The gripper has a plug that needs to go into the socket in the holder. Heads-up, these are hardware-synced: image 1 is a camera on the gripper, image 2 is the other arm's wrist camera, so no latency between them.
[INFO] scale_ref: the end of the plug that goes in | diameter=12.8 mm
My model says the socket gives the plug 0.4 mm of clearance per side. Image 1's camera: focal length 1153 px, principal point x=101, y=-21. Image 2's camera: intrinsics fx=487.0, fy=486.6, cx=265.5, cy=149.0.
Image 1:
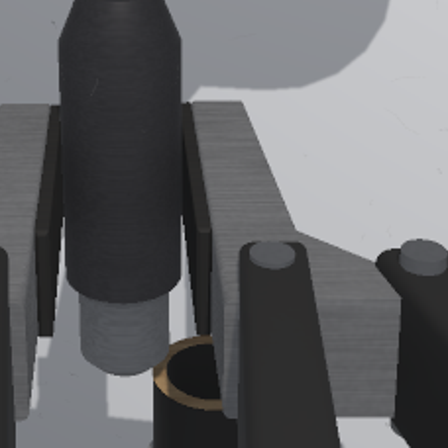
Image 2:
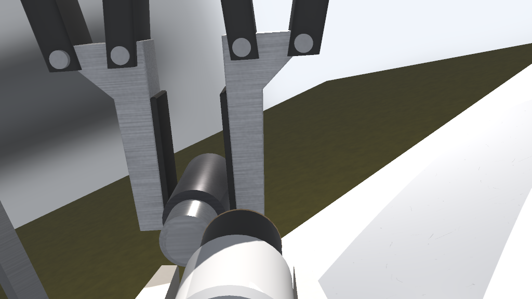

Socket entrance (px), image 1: x=212, y=371
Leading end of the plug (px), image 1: x=125, y=357
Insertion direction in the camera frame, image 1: [0.02, 0.96, 0.29]
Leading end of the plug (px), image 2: x=185, y=245
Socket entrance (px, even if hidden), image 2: x=241, y=246
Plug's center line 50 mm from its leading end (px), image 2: x=210, y=176
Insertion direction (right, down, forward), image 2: [0.00, 0.25, -0.97]
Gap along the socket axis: 2 mm
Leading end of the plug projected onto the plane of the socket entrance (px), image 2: x=184, y=250
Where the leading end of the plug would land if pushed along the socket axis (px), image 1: x=125, y=371

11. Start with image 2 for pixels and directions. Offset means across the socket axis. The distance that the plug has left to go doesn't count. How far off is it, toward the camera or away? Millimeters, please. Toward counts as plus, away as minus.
-4 mm

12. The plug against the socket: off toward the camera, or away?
away

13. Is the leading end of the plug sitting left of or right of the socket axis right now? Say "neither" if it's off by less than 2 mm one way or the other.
Left

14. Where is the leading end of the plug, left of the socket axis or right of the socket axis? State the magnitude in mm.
Left, 12 mm

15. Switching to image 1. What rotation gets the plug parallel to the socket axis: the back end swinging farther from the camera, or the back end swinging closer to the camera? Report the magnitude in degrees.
0°

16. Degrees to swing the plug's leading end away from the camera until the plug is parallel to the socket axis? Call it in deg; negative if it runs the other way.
0
